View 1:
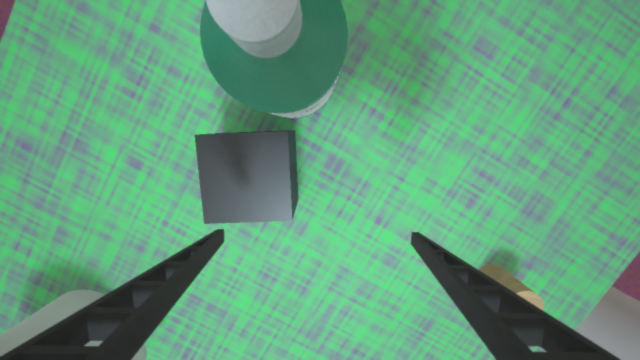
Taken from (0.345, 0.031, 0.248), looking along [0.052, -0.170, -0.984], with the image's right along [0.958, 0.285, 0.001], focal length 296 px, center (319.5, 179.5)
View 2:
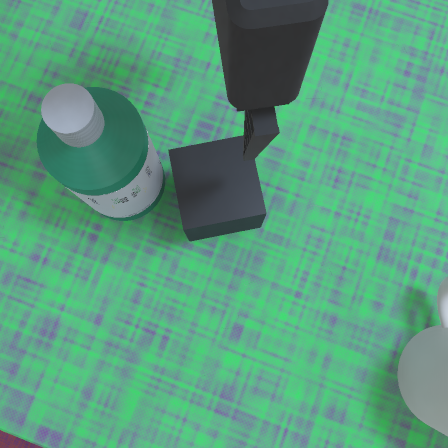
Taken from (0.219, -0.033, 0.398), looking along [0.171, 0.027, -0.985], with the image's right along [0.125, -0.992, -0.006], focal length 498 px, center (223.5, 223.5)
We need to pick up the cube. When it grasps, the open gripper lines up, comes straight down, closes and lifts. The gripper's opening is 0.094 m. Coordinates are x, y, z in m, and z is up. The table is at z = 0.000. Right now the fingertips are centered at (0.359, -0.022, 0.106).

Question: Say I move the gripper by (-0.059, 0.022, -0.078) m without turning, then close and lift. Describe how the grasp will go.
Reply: It's held firmly, and lifts cleanly.

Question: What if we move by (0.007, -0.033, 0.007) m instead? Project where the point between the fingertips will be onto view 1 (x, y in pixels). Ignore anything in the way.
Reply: (311, 304)

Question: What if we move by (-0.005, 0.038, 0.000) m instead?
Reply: (330, 162)

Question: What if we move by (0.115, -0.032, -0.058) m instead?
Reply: (456, 290)

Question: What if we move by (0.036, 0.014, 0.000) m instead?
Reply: (394, 231)

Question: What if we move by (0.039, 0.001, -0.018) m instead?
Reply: (384, 241)

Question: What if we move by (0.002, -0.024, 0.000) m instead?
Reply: (307, 280)

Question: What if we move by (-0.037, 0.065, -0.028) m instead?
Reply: (287, 93)

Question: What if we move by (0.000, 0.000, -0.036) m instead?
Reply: (318, 215)
